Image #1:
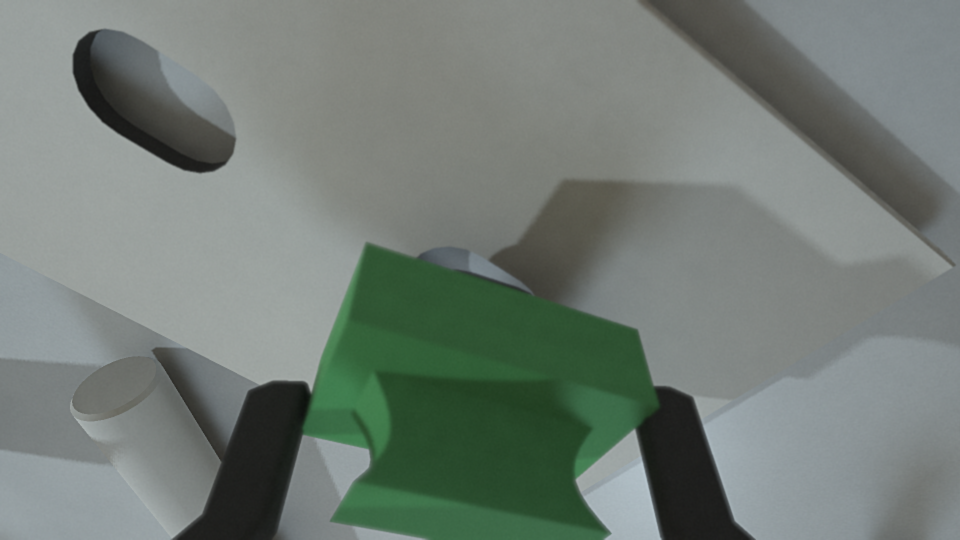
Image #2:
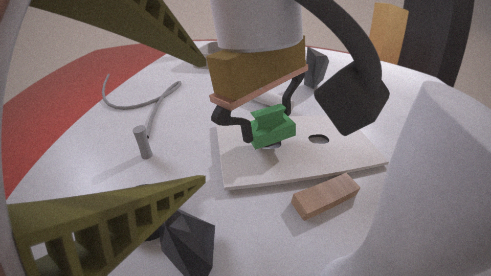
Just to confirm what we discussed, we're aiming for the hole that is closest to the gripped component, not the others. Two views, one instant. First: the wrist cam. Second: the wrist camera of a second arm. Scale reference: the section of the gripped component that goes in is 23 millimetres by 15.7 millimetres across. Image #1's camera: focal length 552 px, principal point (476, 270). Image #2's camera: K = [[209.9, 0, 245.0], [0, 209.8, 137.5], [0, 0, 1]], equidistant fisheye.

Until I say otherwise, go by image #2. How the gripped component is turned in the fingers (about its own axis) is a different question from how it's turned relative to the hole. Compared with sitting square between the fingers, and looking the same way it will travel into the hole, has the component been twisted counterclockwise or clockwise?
clockwise
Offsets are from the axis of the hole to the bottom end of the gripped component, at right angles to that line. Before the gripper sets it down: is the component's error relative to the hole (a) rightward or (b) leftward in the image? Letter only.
a
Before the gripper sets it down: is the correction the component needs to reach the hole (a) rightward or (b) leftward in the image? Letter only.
b
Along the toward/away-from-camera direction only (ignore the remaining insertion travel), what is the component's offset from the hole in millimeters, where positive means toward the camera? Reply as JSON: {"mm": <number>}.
{"mm": 2}
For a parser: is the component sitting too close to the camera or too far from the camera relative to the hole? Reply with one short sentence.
It is too close to the camera.
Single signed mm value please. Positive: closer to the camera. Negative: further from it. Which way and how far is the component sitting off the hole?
2
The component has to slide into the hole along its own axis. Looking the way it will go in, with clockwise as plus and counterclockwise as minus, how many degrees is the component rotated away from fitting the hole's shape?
-9.9°
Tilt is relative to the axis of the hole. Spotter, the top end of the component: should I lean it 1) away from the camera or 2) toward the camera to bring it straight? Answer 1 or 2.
1
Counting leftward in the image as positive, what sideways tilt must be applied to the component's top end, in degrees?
-9.3°
